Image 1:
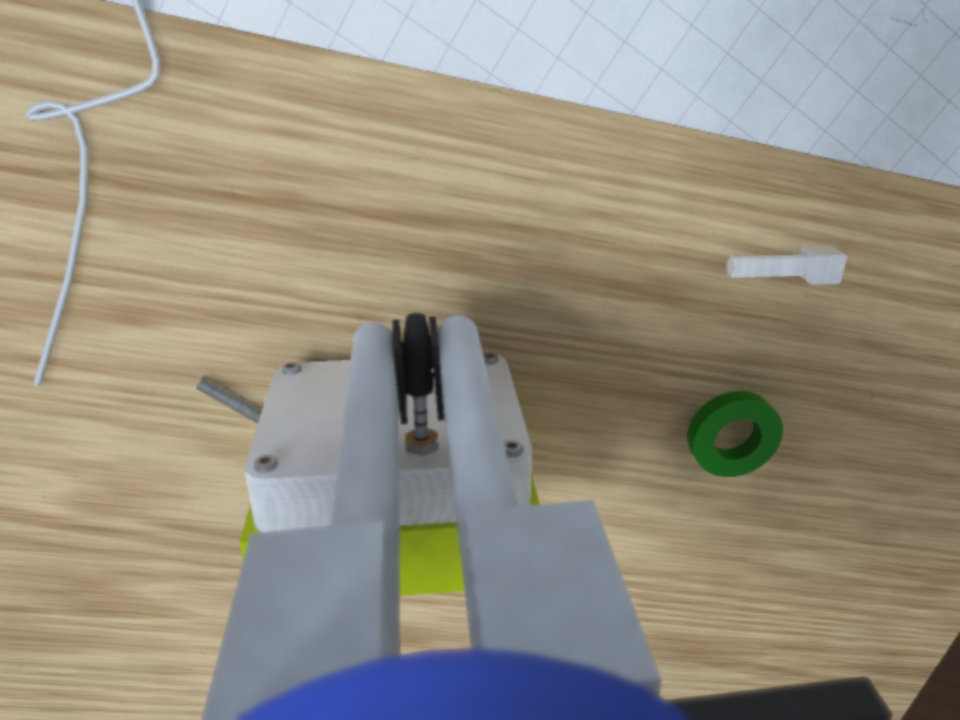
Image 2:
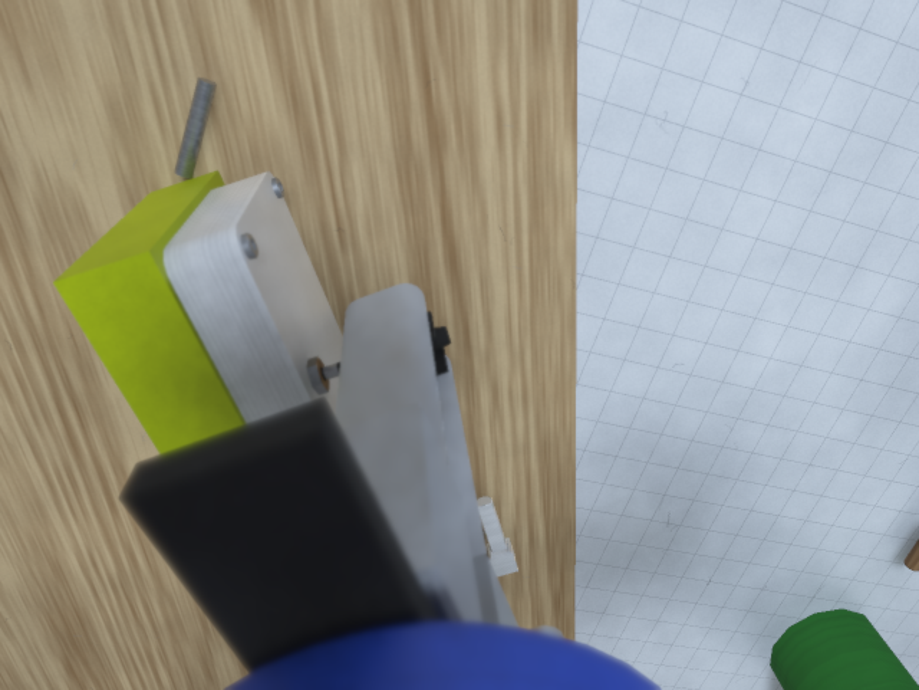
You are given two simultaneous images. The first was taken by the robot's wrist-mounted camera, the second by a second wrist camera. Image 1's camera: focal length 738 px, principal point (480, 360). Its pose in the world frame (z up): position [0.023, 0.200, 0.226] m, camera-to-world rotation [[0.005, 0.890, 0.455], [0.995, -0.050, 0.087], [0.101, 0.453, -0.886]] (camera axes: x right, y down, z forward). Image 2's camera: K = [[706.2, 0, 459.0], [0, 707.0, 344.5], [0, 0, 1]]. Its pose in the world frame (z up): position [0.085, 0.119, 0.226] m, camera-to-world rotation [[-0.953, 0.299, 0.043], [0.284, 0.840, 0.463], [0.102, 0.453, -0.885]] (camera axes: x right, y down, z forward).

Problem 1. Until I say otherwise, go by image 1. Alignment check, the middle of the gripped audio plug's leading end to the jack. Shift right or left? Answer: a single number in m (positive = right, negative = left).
0.0000
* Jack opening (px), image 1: (421, 436)
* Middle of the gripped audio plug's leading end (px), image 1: (421, 436)
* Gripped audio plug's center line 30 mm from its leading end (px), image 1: (416, 333)
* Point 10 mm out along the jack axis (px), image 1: (420, 404)
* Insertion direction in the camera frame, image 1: [0.00, 0.89, 0.46]
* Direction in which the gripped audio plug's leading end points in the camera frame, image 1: [0.00, 0.89, 0.46]
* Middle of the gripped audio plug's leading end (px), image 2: (323, 373)
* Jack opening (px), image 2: (323, 374)
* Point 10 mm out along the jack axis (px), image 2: (359, 362)
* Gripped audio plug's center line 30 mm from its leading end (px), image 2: (432, 339)
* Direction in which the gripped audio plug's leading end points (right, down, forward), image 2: [-0.95, 0.30, 0.04]
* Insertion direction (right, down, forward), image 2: [-0.95, 0.30, 0.04]
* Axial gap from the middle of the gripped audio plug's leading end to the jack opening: 0.0002 m
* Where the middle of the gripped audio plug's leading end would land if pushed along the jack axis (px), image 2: (323, 374)
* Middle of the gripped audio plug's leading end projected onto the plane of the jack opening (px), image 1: (421, 436)

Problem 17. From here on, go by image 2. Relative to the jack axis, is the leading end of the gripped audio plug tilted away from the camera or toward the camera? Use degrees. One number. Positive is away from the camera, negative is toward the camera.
0
